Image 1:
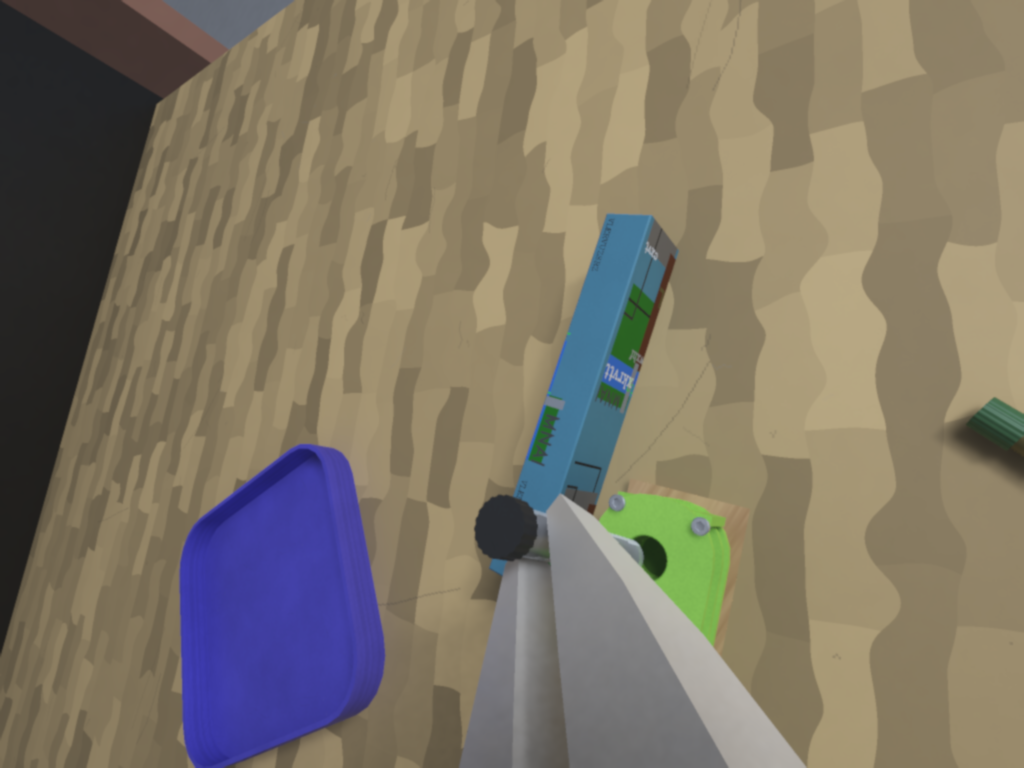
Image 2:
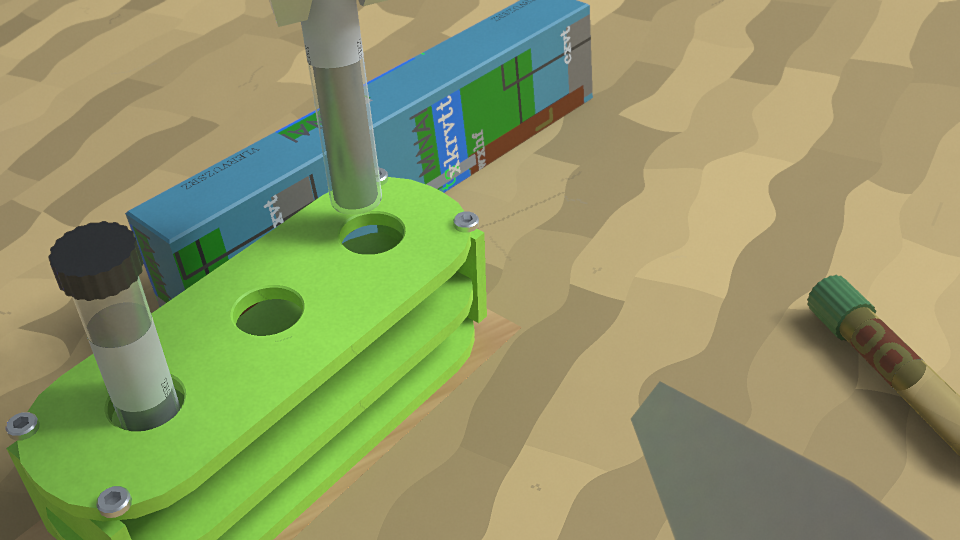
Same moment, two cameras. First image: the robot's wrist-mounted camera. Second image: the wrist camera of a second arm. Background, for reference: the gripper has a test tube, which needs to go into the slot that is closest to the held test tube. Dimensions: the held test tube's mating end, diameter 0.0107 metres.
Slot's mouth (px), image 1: (644, 558)
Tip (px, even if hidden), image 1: (627, 557)
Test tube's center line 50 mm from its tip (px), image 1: (536, 535)
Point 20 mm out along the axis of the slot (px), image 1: (623, 562)
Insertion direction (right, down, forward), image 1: [0.50, 0.22, 0.84]
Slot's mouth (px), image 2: (371, 232)
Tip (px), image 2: (357, 203)
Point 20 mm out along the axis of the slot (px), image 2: (362, 154)
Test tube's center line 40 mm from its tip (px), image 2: (329, 16)
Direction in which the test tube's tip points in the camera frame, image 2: [0.07, 0.85, 0.53]
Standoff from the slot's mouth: 0.0065 m
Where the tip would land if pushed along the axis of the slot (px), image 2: (360, 227)
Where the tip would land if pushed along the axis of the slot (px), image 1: (634, 556)

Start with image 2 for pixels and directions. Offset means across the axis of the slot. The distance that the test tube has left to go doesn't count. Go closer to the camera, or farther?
Closer.

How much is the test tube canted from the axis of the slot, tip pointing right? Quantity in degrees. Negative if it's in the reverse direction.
1

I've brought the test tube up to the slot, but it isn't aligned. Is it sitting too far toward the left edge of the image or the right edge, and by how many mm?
The left edge, 2.3 mm

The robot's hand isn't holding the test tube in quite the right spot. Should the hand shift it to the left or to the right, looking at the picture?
It should shift it to the right.

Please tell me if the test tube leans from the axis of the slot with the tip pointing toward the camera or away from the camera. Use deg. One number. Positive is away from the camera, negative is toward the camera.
-10

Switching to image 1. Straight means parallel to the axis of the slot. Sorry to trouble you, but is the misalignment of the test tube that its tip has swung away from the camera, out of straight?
No

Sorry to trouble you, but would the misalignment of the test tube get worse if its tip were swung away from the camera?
No

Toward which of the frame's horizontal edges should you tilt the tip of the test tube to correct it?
Toward the top edge
